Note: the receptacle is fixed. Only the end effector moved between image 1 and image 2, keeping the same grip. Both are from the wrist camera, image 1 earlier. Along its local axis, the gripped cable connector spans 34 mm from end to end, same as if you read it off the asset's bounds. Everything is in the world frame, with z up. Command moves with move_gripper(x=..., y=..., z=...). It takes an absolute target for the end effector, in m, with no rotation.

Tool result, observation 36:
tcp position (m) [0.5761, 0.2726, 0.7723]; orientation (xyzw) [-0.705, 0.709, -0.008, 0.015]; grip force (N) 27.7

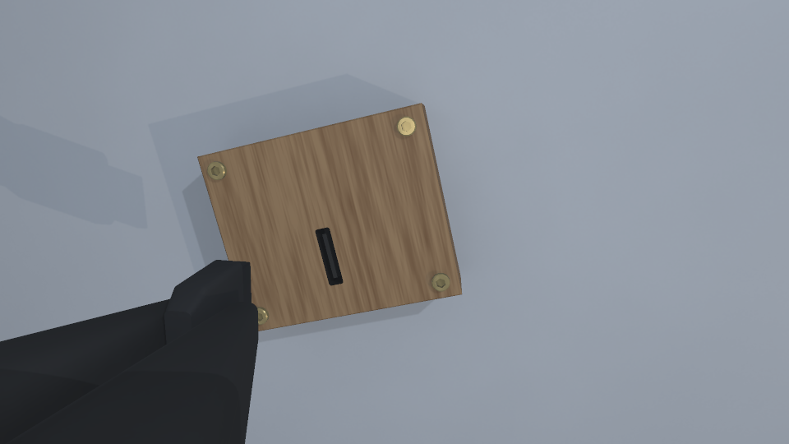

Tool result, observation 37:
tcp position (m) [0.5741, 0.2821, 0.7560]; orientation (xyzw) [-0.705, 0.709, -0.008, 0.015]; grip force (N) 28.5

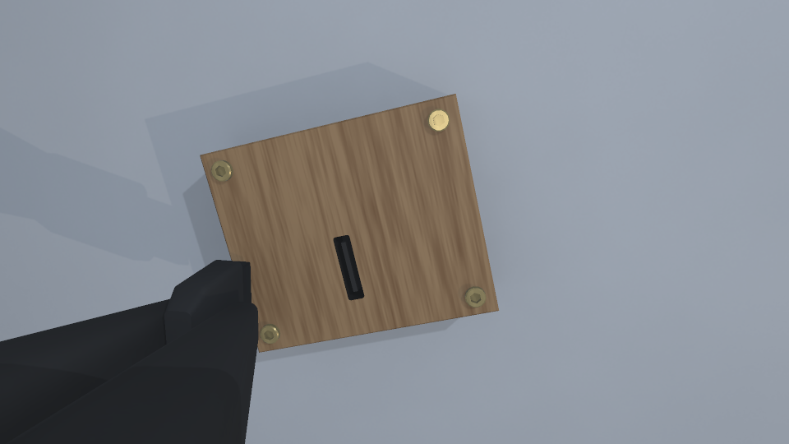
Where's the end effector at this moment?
[0.5741, 0.2821, 0.7560]

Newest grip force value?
28.5 N

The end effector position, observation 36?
[0.5761, 0.2726, 0.7723]

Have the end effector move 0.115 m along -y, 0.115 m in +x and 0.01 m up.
move_gripper(x=0.6891, y=0.1671, z=0.7660)
